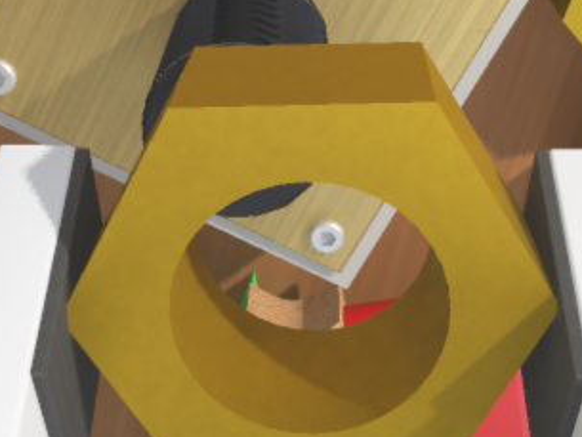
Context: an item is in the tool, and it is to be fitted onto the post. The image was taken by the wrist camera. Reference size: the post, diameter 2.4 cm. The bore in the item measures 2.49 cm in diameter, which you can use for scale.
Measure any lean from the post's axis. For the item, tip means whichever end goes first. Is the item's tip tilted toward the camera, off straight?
No.
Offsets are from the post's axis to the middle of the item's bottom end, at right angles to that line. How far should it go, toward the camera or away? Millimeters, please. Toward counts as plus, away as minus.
-1.2 mm
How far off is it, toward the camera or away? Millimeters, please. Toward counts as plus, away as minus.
+1.2 mm
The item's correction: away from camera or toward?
Away from the camera.
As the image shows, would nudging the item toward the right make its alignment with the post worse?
Yes
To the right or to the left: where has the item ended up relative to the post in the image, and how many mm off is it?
To the right, 9.9 mm
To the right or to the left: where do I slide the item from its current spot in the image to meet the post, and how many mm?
To the left, 9.9 mm
